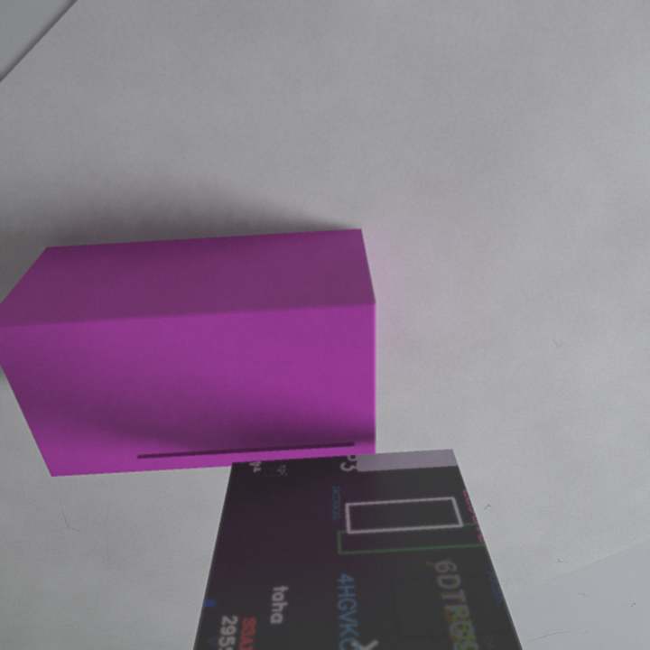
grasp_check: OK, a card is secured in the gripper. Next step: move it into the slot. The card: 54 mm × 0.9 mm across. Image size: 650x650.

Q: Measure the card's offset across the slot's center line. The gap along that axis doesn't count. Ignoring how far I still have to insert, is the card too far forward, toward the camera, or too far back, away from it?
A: It's too far forward.
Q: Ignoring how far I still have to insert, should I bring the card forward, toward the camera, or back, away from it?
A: I should bring it back.
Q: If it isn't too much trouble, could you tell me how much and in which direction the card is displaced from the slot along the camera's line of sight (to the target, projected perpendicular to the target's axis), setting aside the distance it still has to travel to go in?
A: 1.5 mm toward the camera
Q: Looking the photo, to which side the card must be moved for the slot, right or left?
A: Left
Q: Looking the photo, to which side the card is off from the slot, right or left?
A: Right
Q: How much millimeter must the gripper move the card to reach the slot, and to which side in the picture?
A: 24.0 mm to the left
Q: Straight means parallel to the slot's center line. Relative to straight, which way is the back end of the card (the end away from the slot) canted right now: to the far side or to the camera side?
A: Camera side
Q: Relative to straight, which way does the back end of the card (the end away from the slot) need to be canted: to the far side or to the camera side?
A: Far side
